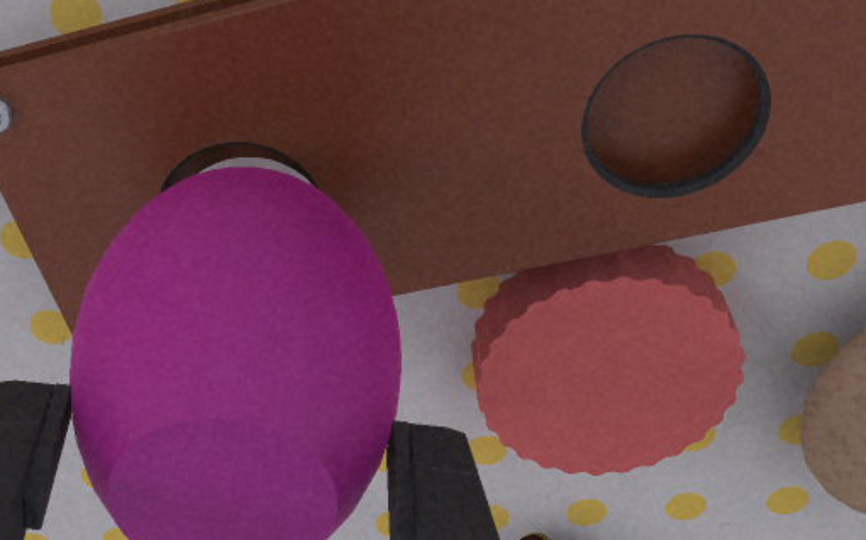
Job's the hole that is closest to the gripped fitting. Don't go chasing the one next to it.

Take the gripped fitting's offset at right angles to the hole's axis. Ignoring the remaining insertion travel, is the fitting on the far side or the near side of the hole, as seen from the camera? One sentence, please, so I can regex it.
It is on the near side.
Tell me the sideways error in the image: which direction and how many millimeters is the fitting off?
Right, 1.8 mm
